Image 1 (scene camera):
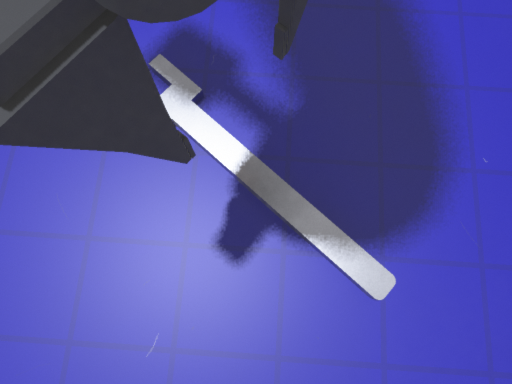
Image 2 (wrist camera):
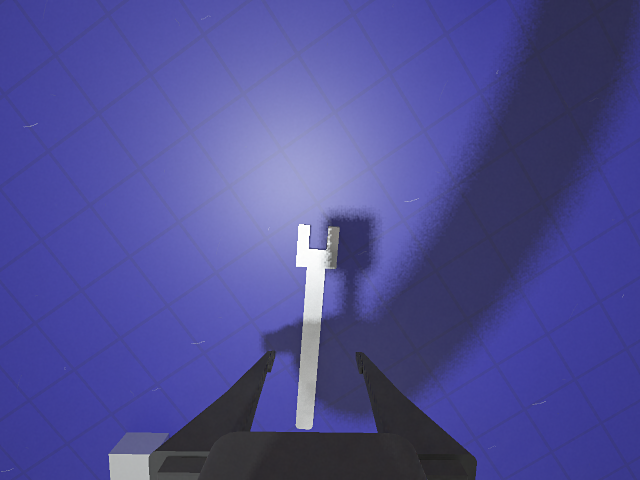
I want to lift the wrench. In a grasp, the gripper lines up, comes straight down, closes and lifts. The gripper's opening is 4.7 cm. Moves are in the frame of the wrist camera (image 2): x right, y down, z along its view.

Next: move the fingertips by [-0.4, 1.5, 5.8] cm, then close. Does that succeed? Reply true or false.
true

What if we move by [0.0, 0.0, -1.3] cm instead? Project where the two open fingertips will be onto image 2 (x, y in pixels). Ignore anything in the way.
[271, 363] and [358, 364]
